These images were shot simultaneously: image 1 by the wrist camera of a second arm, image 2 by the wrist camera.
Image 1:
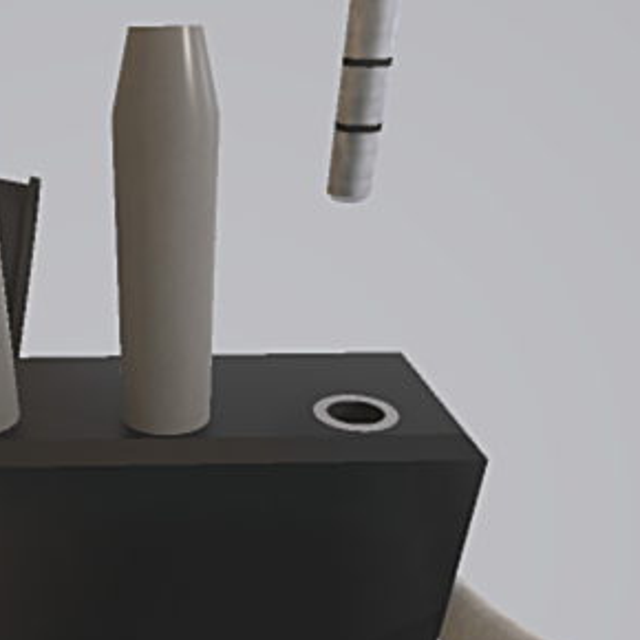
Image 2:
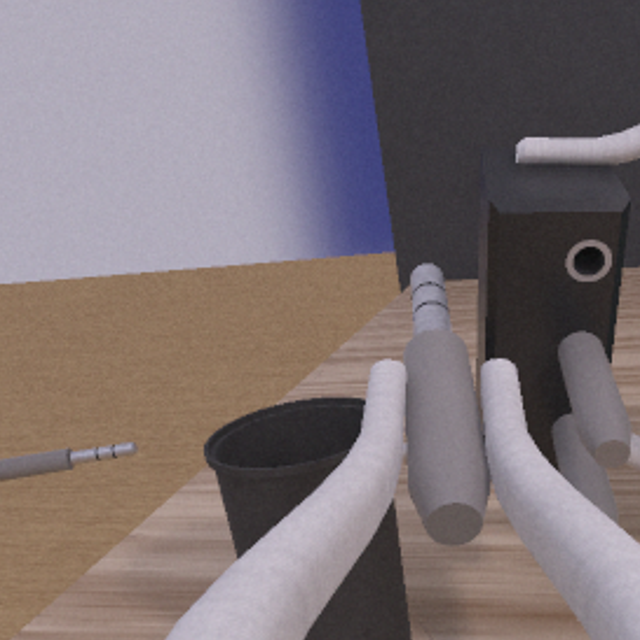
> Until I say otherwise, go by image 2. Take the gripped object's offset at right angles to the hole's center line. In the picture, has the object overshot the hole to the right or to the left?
It has overshot to the left.

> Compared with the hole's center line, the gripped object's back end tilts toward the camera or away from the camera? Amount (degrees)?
away, 0.9 degrees

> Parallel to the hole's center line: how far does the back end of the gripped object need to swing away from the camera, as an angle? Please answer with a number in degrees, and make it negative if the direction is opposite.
-0.9

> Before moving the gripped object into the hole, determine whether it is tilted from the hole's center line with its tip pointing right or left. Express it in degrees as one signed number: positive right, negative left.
-3.3

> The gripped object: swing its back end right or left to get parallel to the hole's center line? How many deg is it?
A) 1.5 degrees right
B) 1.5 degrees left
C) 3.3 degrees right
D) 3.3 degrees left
D

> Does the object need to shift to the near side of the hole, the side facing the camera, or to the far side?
far
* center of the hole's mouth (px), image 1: (355, 412)
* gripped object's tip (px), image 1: (347, 199)
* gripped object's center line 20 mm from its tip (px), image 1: (370, 33)
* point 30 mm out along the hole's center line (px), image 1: (400, 127)
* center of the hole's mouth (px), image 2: (589, 261)
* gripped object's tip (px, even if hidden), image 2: (426, 276)
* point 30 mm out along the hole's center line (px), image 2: (616, 328)
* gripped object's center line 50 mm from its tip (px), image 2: (444, 432)
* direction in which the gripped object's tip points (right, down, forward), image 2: [-0.08, -0.51, 0.86]
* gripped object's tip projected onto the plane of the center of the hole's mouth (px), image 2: (427, 241)
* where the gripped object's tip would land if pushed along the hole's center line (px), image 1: (332, 318)
